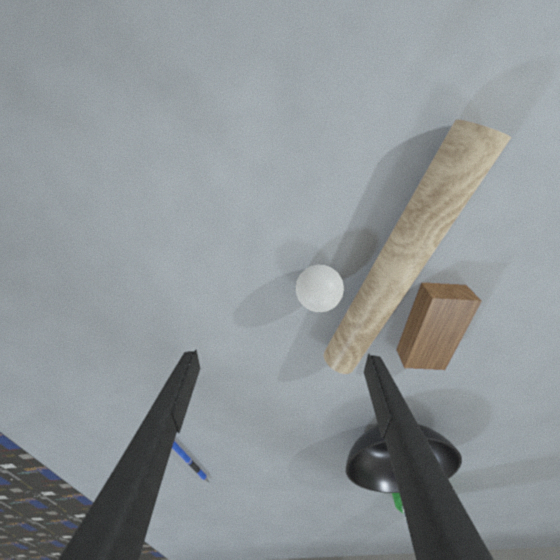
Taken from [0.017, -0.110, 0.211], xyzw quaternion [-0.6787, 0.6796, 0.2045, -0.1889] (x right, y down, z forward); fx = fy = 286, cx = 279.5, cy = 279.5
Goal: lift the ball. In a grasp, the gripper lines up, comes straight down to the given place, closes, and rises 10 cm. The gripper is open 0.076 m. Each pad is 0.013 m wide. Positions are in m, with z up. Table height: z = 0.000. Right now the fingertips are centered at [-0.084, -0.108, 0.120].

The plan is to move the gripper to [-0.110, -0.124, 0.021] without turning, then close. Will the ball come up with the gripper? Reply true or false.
true
